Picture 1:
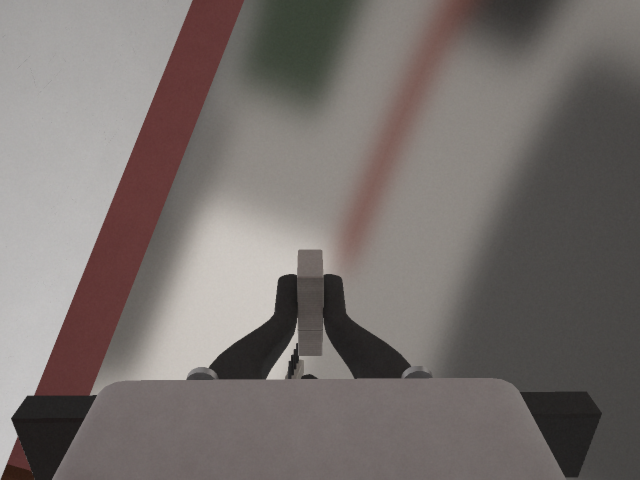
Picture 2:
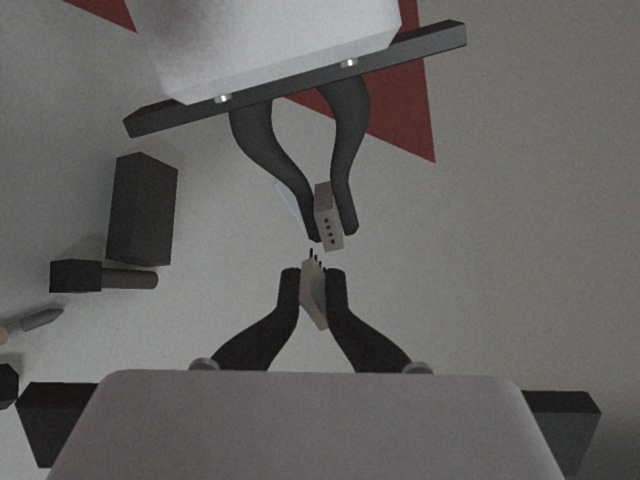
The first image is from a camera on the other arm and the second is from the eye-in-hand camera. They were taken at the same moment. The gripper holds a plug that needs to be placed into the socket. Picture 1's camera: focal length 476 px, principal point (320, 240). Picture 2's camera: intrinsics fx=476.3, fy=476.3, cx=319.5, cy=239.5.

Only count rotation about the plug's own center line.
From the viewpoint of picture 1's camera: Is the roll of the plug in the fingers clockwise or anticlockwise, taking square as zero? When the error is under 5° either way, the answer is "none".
clockwise

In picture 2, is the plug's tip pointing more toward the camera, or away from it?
away

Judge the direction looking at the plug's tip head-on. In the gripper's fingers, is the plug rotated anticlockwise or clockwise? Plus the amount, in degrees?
clockwise, 31°
